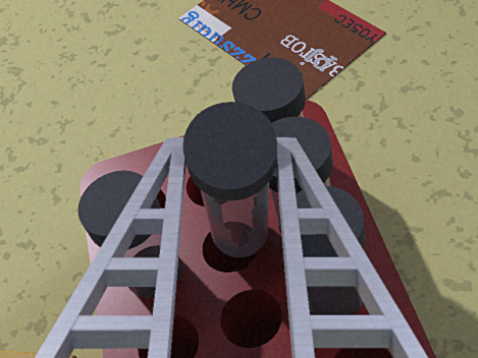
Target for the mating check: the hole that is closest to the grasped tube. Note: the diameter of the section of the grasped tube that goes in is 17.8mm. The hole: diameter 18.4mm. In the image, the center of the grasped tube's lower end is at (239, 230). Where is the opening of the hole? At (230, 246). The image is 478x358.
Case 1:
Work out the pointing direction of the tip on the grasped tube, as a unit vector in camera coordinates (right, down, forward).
[0.04, 0.40, 0.92]
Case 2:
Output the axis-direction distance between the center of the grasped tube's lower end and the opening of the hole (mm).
4.4 mm
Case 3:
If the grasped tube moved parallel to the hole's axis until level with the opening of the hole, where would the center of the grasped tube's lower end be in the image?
(242, 237)
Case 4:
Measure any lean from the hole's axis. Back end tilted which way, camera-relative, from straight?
Toward the camera.
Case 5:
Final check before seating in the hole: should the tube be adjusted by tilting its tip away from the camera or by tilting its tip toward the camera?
It should be adjusted by tilting its tip 17° toward the camera.
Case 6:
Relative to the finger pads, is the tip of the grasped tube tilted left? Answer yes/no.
No
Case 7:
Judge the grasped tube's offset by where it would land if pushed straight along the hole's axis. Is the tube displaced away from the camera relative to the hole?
Yes
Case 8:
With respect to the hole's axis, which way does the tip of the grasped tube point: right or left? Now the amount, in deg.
Left, 3 deg
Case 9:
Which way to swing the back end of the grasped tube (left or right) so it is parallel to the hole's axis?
Left
